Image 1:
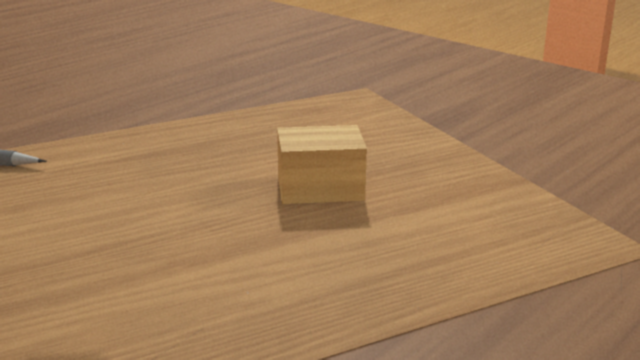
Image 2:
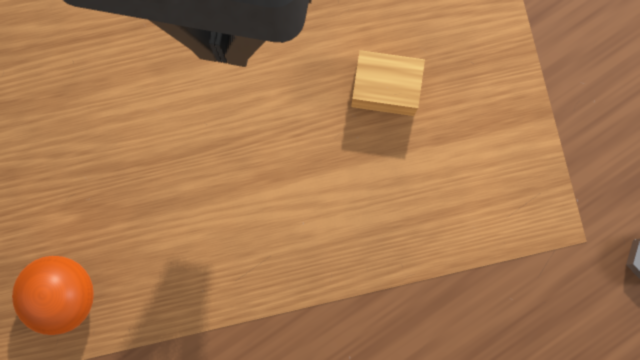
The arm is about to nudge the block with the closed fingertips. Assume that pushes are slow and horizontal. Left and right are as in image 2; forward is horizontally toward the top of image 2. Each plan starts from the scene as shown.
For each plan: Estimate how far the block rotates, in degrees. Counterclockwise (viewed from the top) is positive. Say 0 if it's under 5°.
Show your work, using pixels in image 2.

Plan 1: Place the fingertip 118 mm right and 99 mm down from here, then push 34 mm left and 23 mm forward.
Center of mass: (387, 83)
Path: (449, 86) to (389, 48)
Looking along the push, its line passes 20 mm right of the center of mass.
Pushing on the right turns it counterclockwise.
Answer: 52

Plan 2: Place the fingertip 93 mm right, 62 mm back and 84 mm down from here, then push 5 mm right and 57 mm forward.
Center of mass: (387, 83)
Path: (408, 192) to (417, 89)
Looking along the push, its line passes 16 mm right of the center of mass.
Pushing on the right turns it counterclockwise.
Answer: 34

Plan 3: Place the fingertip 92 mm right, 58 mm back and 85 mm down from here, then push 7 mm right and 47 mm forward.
Center of mass: (387, 83)
Path: (406, 184) to (418, 101)
Looking along the push, its line passes 18 mm right of the center of mass.
Pushing on the right turns it counterclockwise.
Answer: 24
